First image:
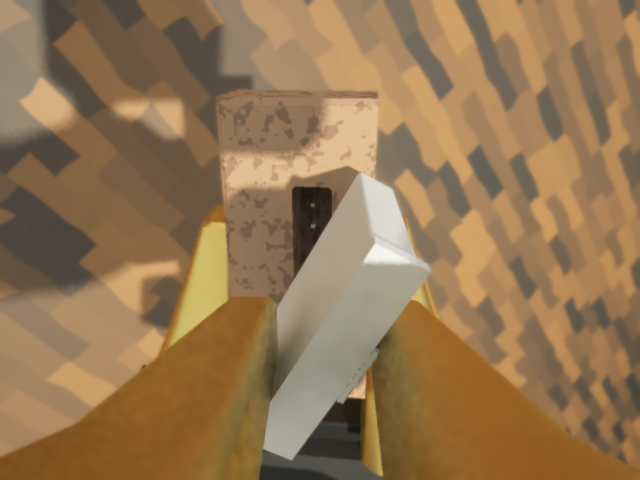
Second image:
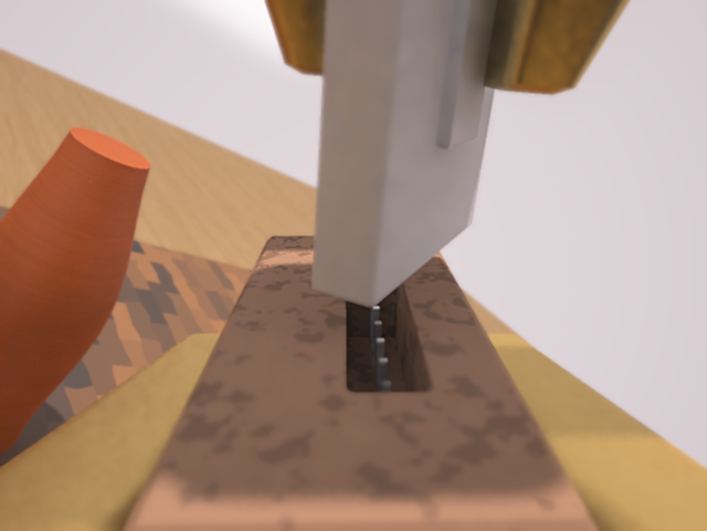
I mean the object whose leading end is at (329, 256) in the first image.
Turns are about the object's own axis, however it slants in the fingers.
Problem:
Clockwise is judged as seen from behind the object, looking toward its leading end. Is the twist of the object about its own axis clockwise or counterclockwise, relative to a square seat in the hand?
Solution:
clockwise
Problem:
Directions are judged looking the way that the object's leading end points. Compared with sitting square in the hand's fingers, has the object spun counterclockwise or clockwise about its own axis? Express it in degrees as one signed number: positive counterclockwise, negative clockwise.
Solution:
-28
